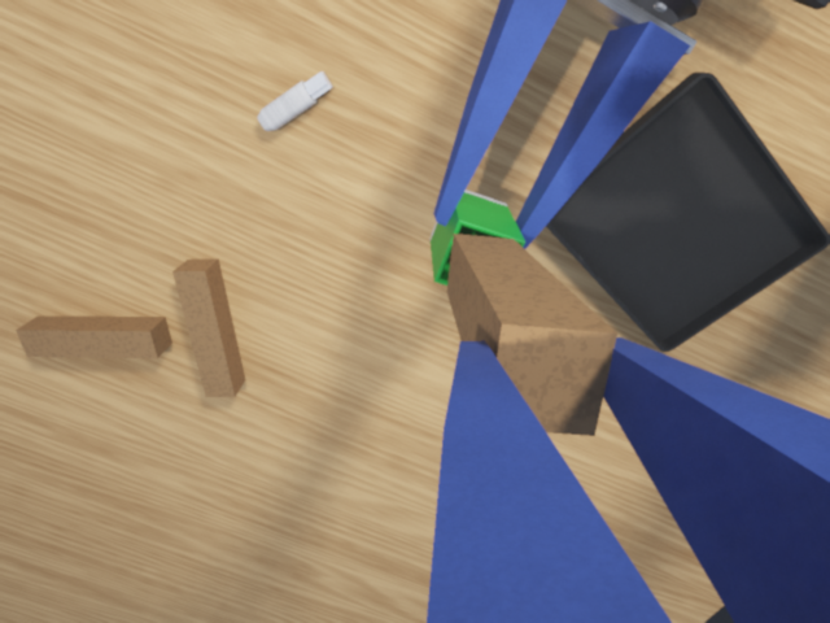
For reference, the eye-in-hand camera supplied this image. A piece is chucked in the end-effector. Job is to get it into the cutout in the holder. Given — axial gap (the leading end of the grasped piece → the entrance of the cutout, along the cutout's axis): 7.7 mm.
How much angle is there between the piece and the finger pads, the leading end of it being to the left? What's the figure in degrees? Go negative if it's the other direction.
0
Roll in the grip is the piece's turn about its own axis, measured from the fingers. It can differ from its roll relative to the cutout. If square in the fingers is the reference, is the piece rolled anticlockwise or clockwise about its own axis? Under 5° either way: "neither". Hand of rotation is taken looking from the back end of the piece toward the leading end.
Clockwise
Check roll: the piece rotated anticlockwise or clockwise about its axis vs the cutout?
Anticlockwise
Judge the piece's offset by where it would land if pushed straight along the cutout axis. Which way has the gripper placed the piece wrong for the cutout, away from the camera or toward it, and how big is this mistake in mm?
Toward the camera, 2.0 mm.
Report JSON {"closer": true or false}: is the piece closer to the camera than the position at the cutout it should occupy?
{"closer": true}
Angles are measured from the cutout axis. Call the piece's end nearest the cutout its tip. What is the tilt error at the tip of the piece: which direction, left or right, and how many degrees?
Left, 4°
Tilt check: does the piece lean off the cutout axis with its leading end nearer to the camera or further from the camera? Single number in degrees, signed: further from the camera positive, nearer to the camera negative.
11
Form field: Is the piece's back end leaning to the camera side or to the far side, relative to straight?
The back end leans 11° to the camera side.
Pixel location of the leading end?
(479, 266)
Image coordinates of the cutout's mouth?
(478, 262)
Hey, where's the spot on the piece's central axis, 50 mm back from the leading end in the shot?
(499, 298)
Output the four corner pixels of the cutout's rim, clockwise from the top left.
(462, 226), (519, 245), (494, 296), (440, 279)
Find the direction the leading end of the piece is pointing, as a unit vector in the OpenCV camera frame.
[-0.02, -0.31, 0.95]
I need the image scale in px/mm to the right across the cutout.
2.2
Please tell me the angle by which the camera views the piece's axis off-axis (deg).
15°
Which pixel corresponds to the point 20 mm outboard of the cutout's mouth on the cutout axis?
(484, 282)
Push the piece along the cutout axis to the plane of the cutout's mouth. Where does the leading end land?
(477, 258)
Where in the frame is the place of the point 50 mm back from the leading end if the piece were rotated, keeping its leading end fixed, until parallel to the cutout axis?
(496, 324)
